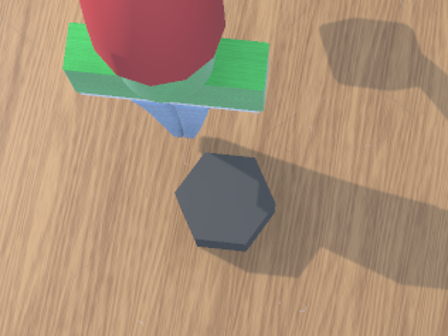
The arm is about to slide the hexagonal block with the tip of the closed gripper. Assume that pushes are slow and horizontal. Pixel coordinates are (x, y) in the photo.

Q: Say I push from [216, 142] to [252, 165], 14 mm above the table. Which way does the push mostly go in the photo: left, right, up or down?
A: right

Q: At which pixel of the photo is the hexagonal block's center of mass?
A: [225, 202]

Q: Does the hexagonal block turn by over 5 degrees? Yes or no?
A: Yes
